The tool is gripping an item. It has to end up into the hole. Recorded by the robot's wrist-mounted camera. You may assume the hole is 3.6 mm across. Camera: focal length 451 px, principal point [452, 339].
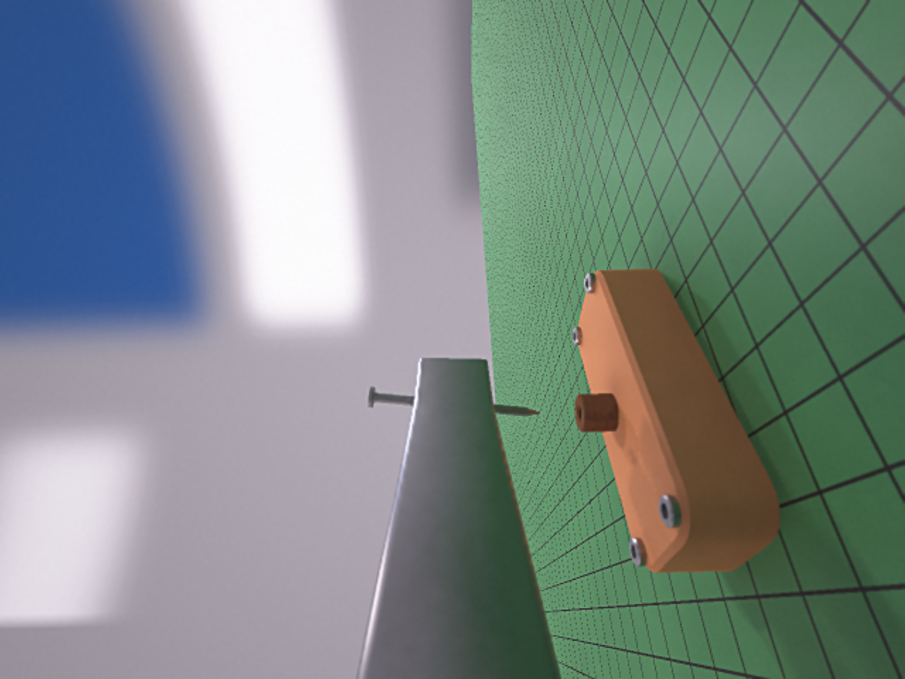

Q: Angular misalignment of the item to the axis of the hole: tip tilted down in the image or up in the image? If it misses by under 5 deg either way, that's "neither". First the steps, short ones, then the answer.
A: Tip at [539, 413]
30 mm back along its center line: [435, 403]
If it were straight, that would be at [435, 416]
The difference has a component of 12.7 px up in the image
At about 3.54 px/mm, that's 12.7 / 3.54 = 3.6 mm
Its back end leans asin(3.6 / 30) = 7° that way, so its tip points down in the image
Answer: Down

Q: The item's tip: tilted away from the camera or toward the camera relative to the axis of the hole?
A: Away
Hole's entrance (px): [579, 413]
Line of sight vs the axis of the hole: 75 deg
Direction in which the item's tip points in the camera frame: [0.99, 0.10, 0.03]
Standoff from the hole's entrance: 11.2 mm
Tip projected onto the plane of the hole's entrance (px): [578, 412]
